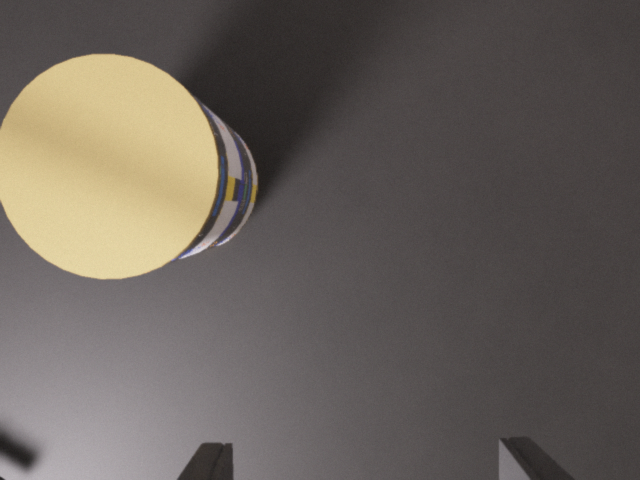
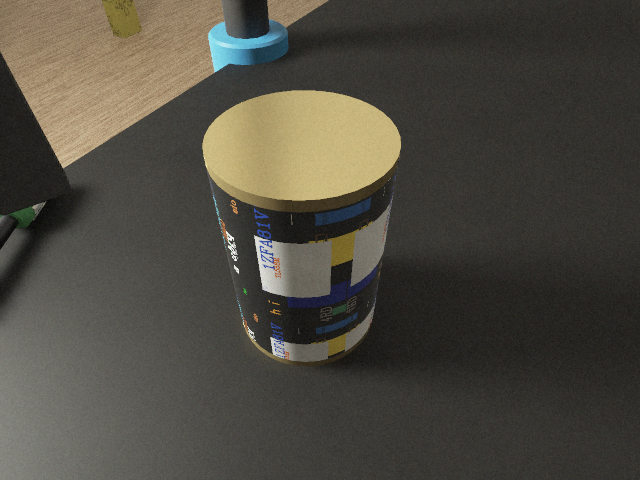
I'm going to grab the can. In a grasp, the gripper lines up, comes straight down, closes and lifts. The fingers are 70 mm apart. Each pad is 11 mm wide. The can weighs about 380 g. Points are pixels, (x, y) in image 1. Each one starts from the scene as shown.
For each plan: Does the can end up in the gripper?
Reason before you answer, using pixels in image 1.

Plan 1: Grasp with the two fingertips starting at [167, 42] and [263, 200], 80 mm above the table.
Way in: clear.
The fingers overlap it by 30 mm from their tips.
They meet a corner or a slope.
That's too steep for friction to hold.
Answer: No

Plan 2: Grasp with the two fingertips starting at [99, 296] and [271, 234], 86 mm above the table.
Way in: clear.
The fingers overlap it by 24 mm from their tips.
They only catch its edge, so the first finger pushes it aside.
Answer: No
